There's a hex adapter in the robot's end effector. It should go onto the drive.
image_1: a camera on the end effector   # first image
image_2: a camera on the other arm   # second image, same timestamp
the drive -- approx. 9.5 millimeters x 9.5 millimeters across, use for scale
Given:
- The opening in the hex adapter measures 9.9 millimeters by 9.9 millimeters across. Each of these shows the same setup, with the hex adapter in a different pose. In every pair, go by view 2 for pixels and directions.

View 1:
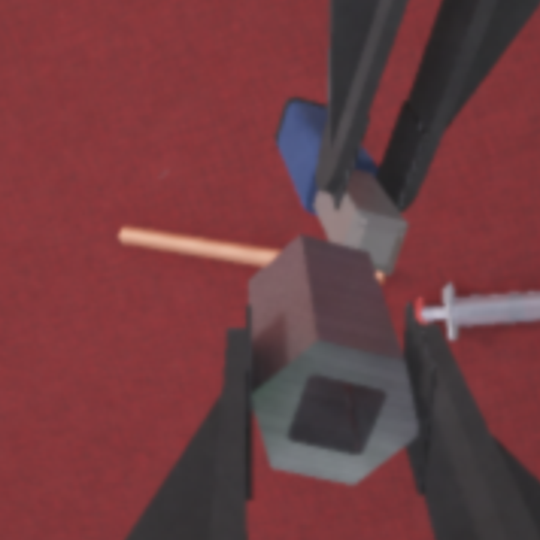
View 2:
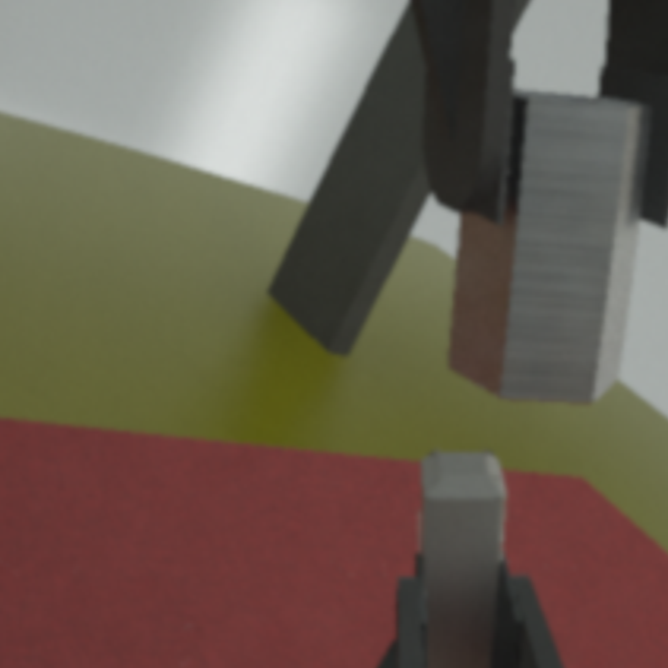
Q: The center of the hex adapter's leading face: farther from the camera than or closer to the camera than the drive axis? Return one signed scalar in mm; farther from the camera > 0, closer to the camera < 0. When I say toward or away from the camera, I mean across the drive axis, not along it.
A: 9
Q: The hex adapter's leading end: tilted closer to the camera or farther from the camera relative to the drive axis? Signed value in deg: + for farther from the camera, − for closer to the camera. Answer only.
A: -3

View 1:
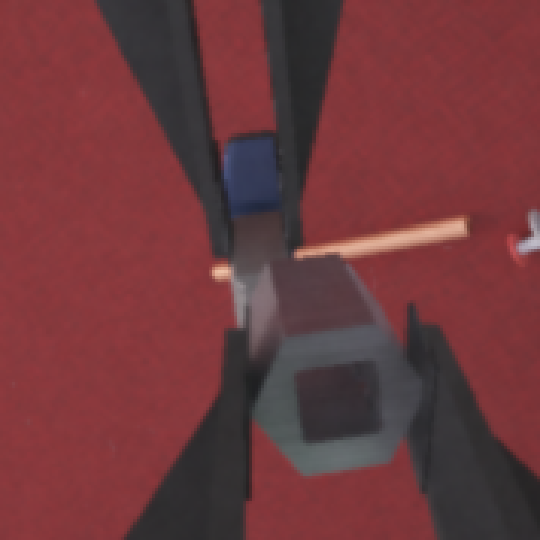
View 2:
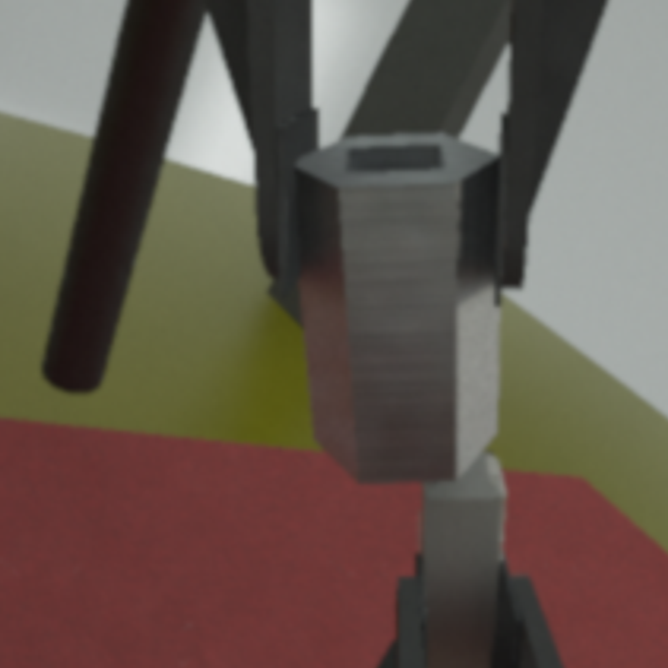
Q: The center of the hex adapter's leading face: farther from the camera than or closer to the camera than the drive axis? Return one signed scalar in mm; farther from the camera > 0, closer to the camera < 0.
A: 0
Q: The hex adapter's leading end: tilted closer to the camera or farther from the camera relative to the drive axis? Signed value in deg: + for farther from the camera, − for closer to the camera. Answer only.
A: 6

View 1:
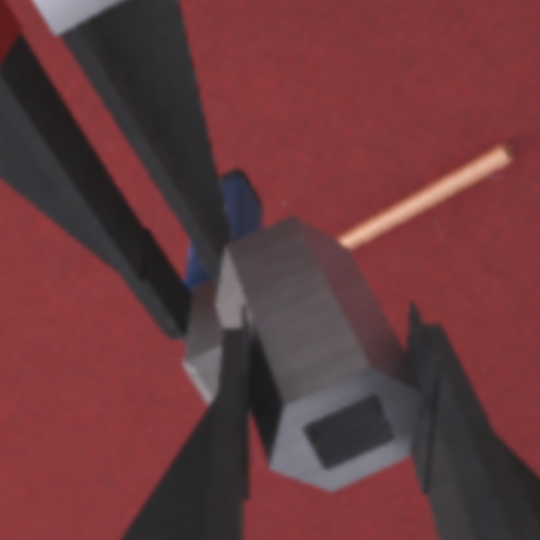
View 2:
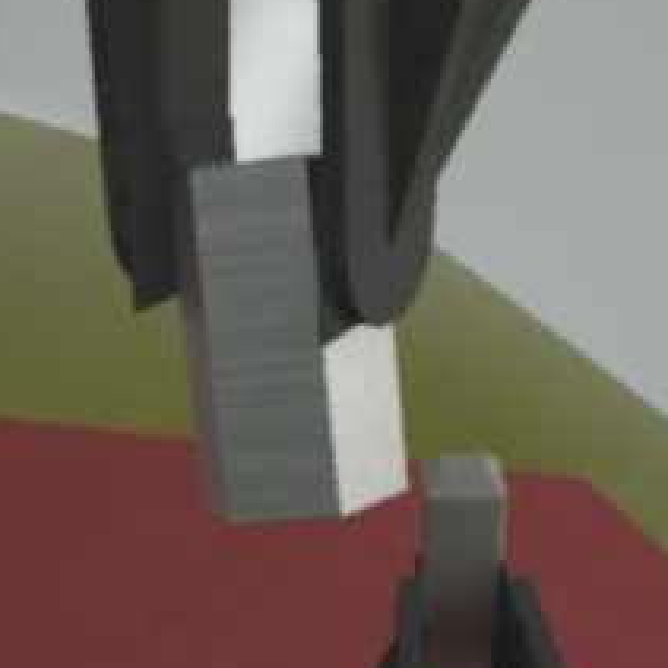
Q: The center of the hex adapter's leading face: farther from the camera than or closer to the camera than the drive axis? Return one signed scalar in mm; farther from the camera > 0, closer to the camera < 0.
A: -14
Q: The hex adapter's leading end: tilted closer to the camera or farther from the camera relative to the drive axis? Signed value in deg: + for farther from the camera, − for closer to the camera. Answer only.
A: -17

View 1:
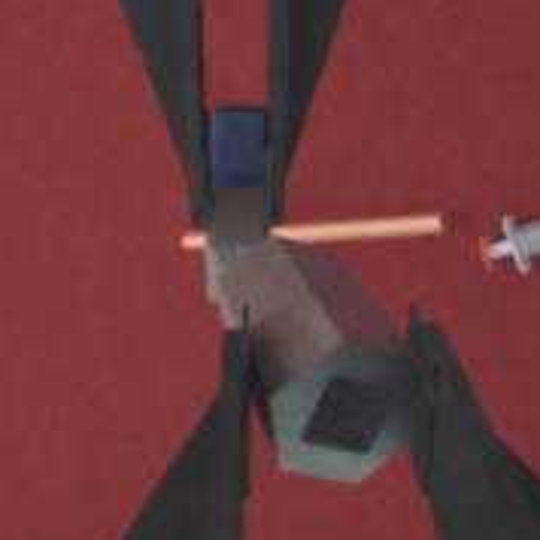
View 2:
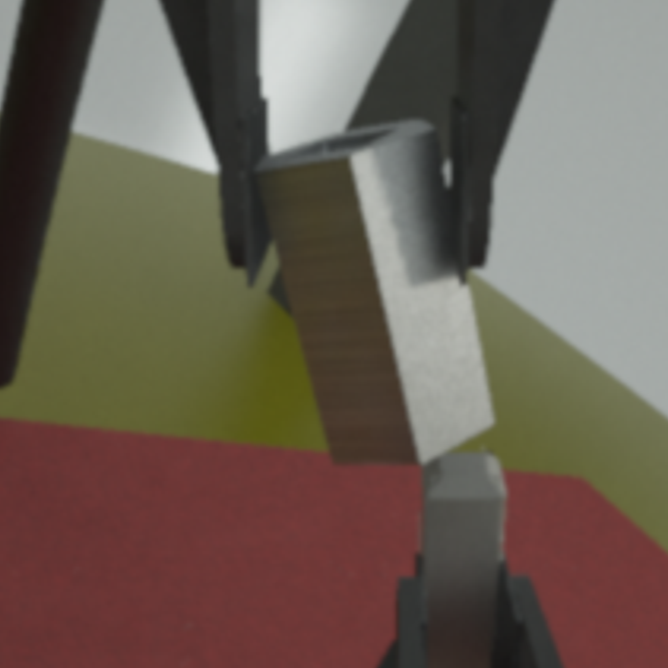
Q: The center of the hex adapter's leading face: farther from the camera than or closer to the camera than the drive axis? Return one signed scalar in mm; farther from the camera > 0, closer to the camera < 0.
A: 1
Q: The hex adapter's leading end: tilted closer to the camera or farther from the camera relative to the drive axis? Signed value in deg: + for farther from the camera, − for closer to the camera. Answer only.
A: 0
